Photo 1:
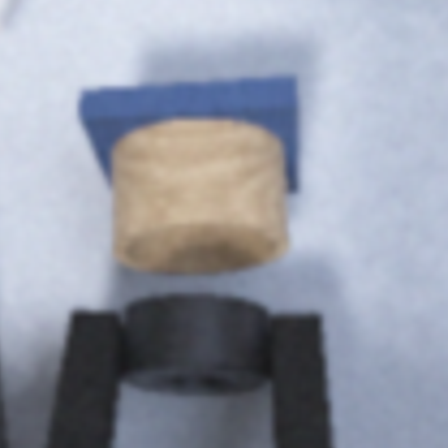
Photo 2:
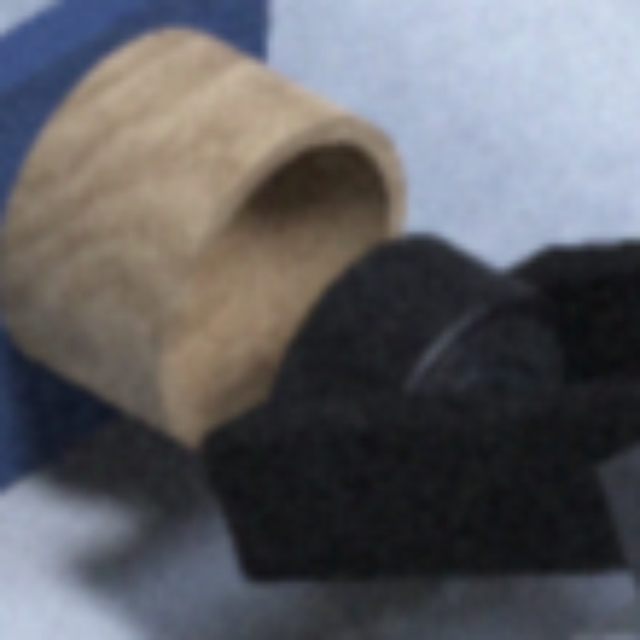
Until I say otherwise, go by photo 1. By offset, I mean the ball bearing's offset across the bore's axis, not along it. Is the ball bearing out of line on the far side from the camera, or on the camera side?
On the far side from the camera, 2.0 mm.
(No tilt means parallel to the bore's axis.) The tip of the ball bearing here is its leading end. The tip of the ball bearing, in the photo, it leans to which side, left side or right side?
right
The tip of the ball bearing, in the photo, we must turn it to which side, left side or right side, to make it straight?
left
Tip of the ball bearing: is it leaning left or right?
Right.
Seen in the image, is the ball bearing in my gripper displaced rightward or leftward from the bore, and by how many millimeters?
Leftward, 1.0 mm
